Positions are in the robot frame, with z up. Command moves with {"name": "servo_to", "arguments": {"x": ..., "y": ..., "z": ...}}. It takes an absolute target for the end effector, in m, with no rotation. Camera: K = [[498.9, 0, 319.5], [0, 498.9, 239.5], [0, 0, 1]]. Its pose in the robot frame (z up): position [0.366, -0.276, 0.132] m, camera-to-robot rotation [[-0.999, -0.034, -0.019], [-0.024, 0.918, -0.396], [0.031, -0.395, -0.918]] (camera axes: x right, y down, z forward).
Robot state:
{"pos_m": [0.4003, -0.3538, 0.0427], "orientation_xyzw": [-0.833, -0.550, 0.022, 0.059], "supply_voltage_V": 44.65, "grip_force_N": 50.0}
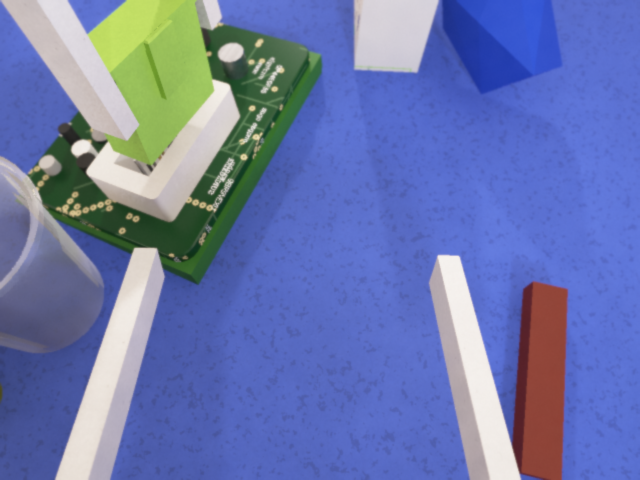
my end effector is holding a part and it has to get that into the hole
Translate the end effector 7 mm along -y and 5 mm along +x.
{"name": "servo_to", "arguments": {"x": 0.4053, "y": -0.3608, "z": 0.0427}}
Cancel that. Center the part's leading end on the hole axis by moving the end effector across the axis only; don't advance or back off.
{"name": "servo_to", "arguments": {"x": 0.4050, "y": -0.3571, "z": 0.0420}}
